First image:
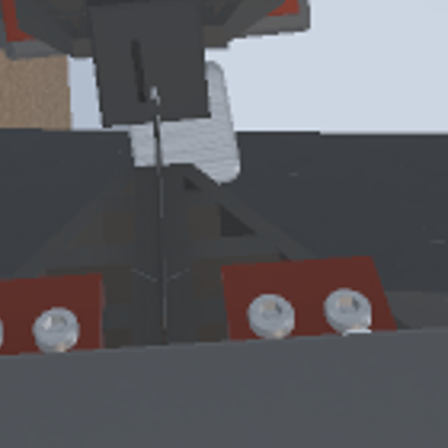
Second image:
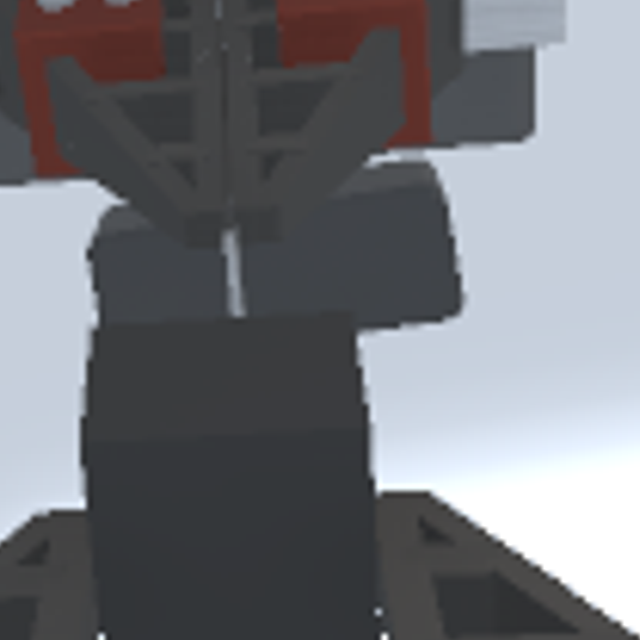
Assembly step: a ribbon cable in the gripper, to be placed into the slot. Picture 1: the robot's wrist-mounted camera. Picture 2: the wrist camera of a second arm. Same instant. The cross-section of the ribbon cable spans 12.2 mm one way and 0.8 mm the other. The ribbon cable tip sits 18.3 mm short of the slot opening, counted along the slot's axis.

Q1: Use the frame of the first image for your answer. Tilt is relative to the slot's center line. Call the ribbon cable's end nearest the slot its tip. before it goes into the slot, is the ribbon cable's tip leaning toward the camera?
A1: no
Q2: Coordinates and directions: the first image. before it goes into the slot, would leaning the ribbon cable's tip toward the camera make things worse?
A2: no
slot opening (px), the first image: (138, 72)
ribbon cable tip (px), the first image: (157, 121)
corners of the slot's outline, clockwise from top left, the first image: (131, 41), (138, 40), (145, 102), (138, 103)
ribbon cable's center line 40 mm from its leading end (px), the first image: (163, 281)
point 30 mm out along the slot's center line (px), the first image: (138, 164)
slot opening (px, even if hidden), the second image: (203, 434)
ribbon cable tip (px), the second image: (236, 311)
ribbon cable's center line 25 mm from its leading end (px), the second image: (232, 194)
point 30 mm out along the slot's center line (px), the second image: (201, 248)
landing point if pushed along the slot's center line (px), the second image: (242, 432)
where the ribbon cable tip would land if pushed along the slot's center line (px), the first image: (155, 70)
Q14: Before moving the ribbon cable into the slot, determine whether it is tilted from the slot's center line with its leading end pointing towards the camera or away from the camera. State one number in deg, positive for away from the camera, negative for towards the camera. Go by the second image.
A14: -3
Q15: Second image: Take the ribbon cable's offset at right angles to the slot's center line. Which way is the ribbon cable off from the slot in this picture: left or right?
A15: right
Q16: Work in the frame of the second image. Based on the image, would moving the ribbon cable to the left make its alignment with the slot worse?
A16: No
